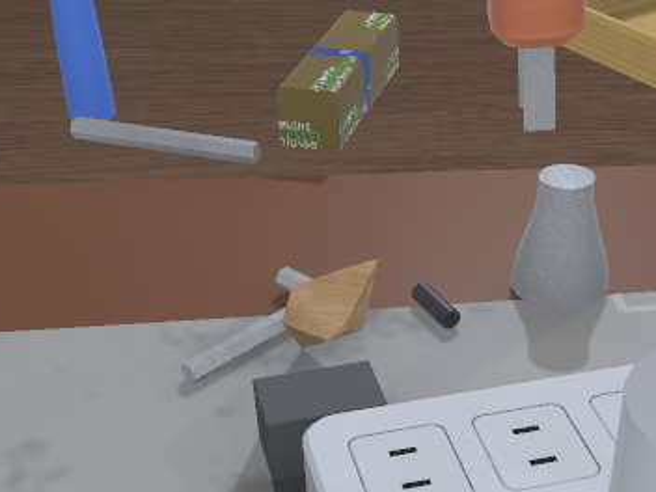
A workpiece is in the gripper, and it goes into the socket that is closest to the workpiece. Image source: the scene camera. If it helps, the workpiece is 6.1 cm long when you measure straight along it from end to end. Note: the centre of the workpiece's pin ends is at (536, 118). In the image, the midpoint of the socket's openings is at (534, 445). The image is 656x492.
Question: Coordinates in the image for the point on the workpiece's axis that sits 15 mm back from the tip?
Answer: (535, 46)

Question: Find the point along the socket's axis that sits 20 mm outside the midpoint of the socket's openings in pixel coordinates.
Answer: (538, 378)

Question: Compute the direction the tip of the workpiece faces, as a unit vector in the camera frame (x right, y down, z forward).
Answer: [0.05, 0.80, 0.60]

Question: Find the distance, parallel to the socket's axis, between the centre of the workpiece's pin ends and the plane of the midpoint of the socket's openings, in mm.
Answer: 80.4 mm

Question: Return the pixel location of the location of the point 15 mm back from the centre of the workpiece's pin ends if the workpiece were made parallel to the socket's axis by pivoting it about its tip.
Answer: (540, 46)

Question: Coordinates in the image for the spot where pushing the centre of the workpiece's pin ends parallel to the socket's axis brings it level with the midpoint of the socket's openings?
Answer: (520, 425)

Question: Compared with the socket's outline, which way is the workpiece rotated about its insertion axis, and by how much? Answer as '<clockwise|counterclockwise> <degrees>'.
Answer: clockwise 15

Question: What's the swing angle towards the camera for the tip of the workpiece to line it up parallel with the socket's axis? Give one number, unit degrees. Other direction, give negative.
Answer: -1

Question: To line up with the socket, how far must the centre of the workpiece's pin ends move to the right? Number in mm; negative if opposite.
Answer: 3.8

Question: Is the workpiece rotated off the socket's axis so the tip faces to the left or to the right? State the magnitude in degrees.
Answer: right, 4°

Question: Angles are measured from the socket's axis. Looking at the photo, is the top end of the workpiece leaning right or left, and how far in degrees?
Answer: Left, 4°

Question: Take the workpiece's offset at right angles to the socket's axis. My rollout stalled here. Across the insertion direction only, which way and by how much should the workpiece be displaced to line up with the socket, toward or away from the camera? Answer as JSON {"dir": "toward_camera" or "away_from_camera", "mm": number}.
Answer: {"dir": "toward_camera", "mm": 7.7}

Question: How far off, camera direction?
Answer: 7.7 mm too far from the camera.
